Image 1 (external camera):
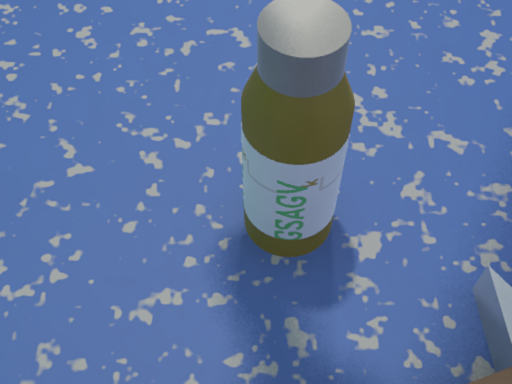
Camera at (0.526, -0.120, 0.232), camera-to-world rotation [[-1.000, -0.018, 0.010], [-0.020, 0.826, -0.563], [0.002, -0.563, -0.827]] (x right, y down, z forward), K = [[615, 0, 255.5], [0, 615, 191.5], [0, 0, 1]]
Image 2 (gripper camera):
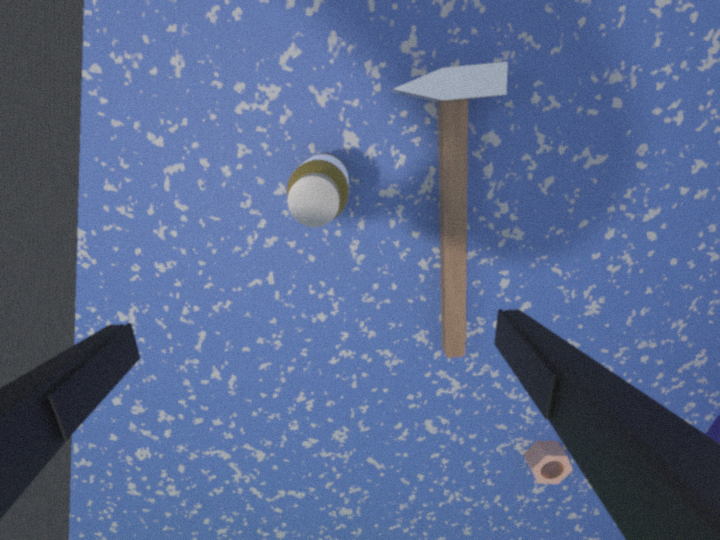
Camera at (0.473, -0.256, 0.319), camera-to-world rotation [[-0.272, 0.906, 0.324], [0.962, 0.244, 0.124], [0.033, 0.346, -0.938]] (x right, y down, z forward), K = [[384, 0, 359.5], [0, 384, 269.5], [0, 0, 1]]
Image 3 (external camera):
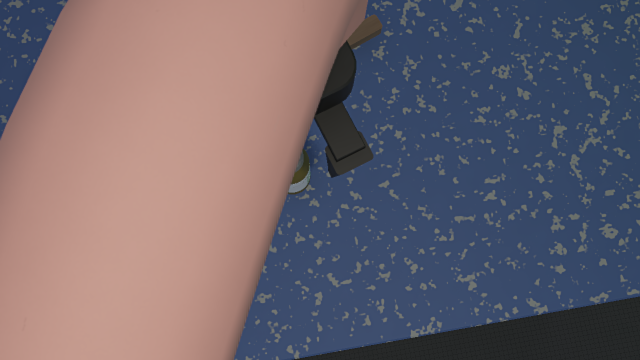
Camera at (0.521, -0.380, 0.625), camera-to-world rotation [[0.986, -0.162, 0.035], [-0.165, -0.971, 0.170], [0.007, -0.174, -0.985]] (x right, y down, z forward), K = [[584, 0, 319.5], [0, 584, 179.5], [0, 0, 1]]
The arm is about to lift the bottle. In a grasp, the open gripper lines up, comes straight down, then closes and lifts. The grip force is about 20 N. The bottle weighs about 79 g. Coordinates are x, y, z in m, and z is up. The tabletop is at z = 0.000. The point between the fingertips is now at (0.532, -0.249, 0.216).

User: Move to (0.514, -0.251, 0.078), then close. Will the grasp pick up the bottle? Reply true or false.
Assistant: true
